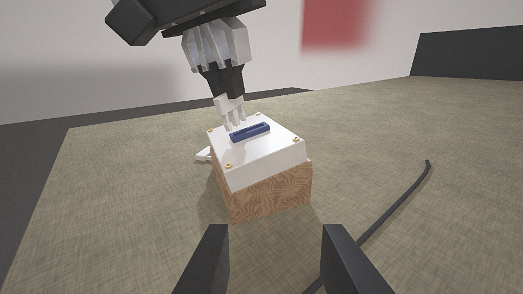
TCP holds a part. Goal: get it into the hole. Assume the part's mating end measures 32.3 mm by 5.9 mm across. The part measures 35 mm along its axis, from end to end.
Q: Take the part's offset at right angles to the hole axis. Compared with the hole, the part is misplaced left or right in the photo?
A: Left
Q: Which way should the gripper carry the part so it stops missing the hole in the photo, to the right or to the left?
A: It should carry it to the right.
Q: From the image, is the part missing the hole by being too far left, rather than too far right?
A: Yes
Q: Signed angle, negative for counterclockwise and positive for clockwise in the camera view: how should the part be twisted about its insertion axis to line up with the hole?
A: 37°
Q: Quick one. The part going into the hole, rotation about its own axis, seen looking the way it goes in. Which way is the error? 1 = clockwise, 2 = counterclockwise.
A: 2
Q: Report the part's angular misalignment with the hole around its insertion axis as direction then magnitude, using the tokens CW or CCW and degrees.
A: CCW 37
